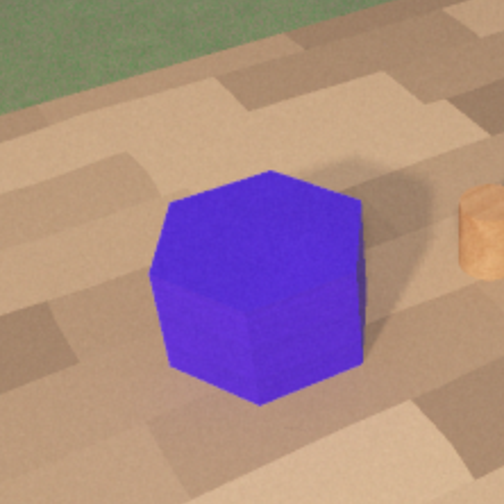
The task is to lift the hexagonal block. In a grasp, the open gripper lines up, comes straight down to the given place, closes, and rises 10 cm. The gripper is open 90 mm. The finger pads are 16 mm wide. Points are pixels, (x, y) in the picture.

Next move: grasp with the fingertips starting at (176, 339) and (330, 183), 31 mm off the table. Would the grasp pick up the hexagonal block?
Yes
